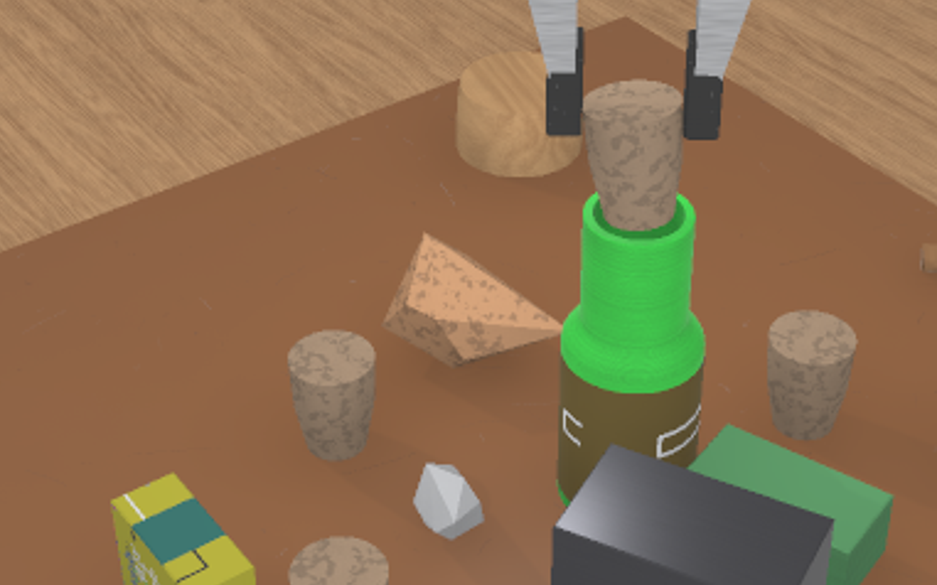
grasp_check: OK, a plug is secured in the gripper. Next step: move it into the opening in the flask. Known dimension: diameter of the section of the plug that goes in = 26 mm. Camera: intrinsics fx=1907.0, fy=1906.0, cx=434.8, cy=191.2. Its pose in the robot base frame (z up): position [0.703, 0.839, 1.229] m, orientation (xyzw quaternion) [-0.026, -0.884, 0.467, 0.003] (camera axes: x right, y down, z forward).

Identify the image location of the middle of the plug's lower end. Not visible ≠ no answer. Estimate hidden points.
(639, 213)
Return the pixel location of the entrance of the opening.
(639, 213)
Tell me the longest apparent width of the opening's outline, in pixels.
93 px
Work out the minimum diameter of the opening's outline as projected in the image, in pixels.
53 px
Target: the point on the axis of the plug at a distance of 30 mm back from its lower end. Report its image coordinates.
(632, 117)
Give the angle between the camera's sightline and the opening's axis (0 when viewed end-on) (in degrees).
55.1°
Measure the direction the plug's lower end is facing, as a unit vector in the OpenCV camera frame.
[0.11, 0.88, 0.47]
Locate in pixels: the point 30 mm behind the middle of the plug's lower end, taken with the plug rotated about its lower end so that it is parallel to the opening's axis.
(643, 123)
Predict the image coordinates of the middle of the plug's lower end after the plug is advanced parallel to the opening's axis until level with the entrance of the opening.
(638, 223)
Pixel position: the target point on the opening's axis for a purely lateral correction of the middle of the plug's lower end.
(639, 202)
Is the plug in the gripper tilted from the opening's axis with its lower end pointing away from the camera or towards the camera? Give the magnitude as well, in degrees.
Towards, 5.7°
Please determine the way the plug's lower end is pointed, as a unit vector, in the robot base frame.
[-0.08, 0.11, -0.99]
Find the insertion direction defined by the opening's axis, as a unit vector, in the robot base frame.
[0.00, 0.00, -1.00]
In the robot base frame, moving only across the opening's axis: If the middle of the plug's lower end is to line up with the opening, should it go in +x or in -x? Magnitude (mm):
-x, 0.8 mm
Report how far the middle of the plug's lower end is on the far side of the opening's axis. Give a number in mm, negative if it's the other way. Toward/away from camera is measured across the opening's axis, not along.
-5.3
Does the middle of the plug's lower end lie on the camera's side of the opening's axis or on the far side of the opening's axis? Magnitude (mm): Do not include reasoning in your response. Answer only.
Camera's side, 5.3 mm
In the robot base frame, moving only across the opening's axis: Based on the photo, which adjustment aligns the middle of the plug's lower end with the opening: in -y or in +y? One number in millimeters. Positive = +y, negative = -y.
-5.2
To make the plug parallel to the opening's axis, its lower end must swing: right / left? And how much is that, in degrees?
Left, 5.8°
